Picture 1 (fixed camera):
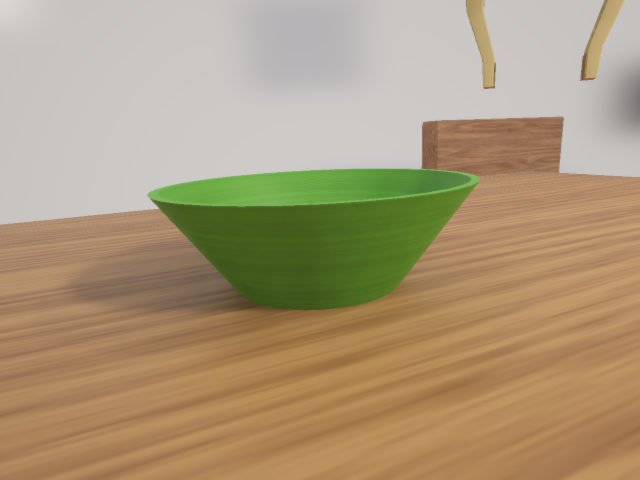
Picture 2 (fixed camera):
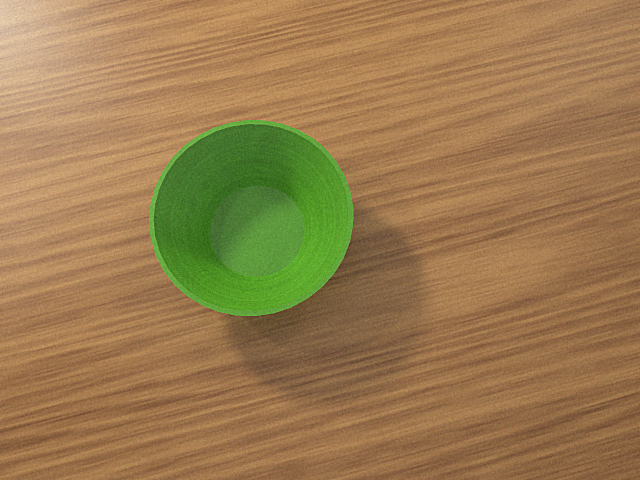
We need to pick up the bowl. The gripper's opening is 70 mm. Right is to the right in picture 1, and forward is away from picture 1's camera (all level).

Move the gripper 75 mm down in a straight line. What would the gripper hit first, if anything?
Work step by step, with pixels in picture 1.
Path of the gripper's tip: [536, 83] to [530, 167]
Height above the table: 111 mm to 35 mm
Nothing is in the way.
Answer: Nothing
